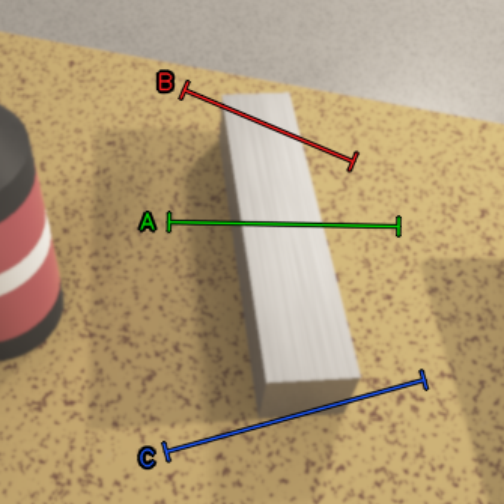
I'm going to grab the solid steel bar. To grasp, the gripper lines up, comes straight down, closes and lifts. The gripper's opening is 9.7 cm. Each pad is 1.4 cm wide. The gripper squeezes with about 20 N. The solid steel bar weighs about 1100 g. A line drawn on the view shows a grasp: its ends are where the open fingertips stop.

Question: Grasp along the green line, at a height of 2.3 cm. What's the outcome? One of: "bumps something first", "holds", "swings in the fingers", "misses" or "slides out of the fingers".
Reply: holds
